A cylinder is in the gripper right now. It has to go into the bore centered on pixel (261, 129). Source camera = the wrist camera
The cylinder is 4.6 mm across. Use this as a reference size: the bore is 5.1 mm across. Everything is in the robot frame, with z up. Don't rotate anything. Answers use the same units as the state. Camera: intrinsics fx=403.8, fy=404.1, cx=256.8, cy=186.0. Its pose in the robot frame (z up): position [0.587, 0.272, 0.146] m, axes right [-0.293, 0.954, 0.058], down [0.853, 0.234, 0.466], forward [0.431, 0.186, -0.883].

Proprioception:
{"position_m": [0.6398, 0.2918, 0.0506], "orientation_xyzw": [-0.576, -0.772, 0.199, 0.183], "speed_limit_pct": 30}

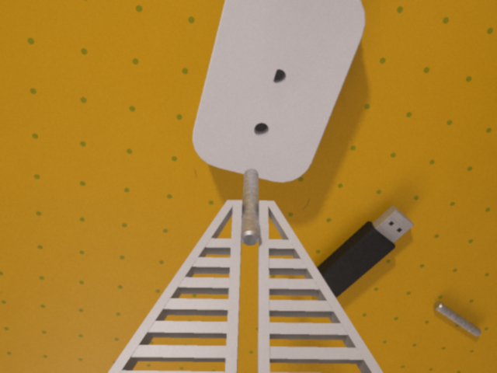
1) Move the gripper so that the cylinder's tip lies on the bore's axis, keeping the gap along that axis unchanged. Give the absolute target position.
[0.6302, 0.2934, 0.0506]

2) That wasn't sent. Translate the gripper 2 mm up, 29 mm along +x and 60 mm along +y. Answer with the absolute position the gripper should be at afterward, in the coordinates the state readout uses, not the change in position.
[0.6688, 0.3518, 0.0526]
